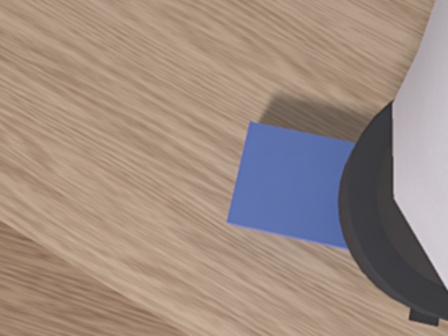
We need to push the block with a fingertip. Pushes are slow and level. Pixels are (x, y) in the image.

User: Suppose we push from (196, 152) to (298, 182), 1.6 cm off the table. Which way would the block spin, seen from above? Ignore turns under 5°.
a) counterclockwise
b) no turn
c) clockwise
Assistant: b
